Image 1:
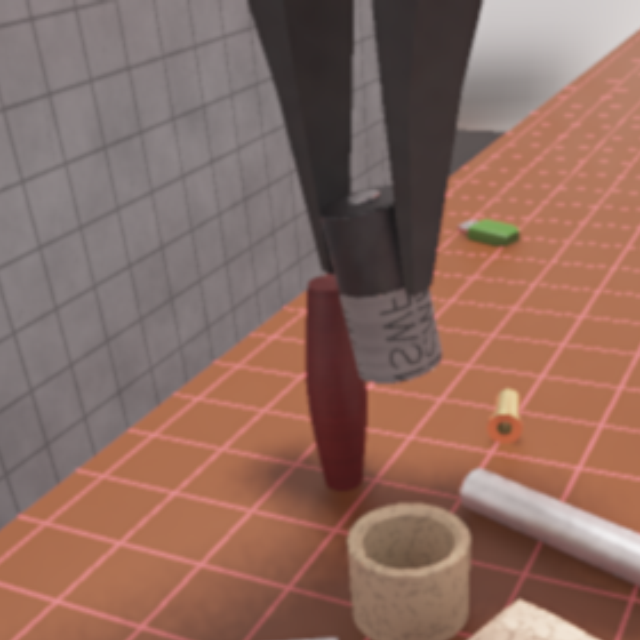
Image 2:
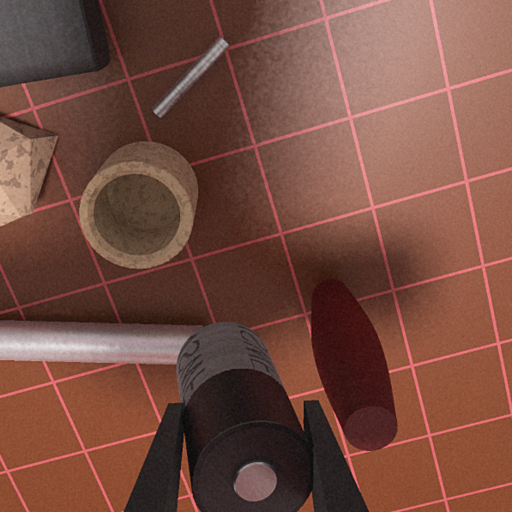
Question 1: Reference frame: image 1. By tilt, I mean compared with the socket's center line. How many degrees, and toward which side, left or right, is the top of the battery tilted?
10 degrees, left
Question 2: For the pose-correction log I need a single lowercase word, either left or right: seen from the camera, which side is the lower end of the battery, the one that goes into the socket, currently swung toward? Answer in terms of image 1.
right
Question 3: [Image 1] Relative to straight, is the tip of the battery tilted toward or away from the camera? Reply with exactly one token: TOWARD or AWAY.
TOWARD
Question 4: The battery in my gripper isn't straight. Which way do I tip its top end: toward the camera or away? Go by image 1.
Toward the camera.
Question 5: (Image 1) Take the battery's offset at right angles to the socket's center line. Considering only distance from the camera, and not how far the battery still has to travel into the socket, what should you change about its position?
Move it closer to the camera
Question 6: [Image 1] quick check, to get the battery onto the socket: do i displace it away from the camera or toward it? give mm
toward the camera, 41.6 mm
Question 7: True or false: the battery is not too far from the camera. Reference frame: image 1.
False
